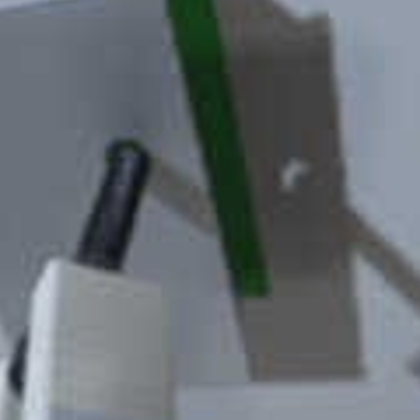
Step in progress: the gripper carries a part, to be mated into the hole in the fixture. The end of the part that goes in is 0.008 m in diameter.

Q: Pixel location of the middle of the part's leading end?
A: (131, 162)
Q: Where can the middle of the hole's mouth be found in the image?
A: (126, 158)
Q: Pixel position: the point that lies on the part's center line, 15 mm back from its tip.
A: (113, 217)
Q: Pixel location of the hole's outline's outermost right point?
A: (149, 163)
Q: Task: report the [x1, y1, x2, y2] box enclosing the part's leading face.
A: [110, 145, 151, 178]
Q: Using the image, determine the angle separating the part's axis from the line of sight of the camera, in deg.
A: 41.0
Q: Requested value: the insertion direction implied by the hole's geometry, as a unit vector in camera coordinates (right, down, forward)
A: [0.16, -0.68, 0.71]
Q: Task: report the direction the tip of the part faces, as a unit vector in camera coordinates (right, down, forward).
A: [0.22, -0.71, 0.67]
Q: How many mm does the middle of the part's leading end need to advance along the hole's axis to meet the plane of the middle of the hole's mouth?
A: 0 mm
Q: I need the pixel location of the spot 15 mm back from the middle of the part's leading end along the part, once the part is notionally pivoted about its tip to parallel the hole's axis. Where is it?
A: (118, 215)
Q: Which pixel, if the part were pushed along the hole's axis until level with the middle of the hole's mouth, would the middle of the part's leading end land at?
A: (131, 160)
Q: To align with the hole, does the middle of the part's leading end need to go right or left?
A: Left
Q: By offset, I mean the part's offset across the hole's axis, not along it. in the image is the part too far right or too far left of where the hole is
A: too far right
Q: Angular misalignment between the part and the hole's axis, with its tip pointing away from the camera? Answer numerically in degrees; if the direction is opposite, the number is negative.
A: -3.3
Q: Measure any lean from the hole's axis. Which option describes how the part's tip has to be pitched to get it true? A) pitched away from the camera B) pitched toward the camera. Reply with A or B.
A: A
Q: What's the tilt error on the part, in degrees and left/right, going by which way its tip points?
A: 3.2° right
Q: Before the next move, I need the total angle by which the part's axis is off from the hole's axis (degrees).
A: 4.6
